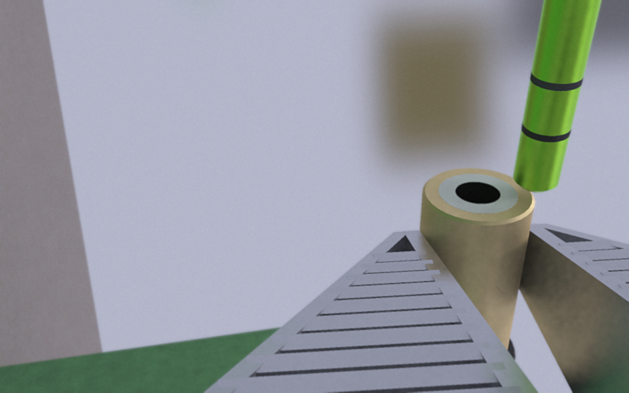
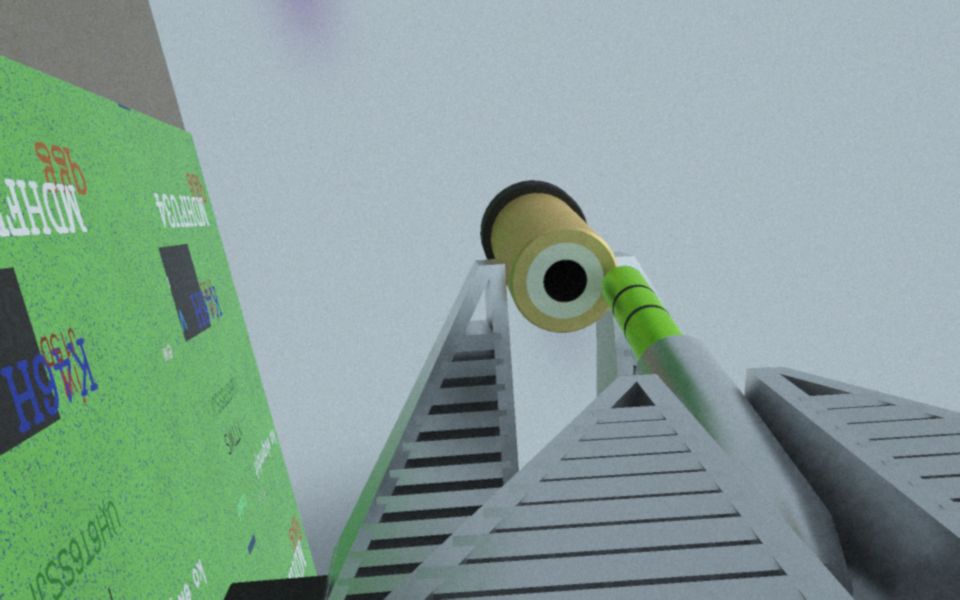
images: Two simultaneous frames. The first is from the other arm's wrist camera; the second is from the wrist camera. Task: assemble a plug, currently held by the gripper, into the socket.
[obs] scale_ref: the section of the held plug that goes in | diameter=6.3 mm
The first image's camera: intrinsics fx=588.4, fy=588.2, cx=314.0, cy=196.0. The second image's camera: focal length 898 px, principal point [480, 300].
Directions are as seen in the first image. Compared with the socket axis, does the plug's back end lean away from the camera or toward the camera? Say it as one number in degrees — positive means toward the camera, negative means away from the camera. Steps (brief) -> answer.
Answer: If it were straight, the plug would be seen about 61° from end-on
It's seen about 56° from end-on
Its back end leans 61 - 56 = 5° toward the camera, so its tip points away from the camera
So: 5

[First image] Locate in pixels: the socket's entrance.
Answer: [477, 192]

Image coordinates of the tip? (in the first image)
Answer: [534, 183]

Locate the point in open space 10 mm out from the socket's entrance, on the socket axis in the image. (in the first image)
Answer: [485, 131]

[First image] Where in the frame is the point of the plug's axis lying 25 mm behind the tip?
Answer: [568, 15]

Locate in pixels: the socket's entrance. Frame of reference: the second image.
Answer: [565, 281]

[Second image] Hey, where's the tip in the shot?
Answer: [621, 284]

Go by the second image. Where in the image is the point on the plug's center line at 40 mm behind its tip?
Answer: [700, 414]

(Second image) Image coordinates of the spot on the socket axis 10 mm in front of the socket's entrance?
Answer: [577, 299]

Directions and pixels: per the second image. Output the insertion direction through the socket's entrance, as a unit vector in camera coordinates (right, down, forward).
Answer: [-0.08, -0.27, 0.96]

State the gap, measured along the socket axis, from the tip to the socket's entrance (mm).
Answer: 1.4 mm

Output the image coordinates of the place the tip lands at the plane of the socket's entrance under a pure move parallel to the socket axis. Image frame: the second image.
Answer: [619, 281]

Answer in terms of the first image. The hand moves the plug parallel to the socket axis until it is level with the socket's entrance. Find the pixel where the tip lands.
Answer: [533, 192]

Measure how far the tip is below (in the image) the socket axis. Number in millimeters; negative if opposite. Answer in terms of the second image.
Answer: 0.3
